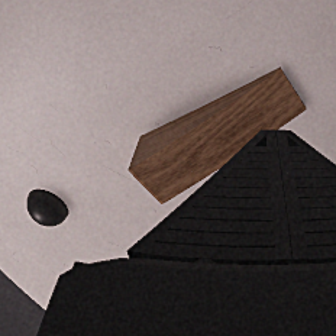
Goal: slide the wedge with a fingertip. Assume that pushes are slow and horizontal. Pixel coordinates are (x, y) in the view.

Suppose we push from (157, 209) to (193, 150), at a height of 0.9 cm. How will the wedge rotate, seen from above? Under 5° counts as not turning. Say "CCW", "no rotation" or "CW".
CW
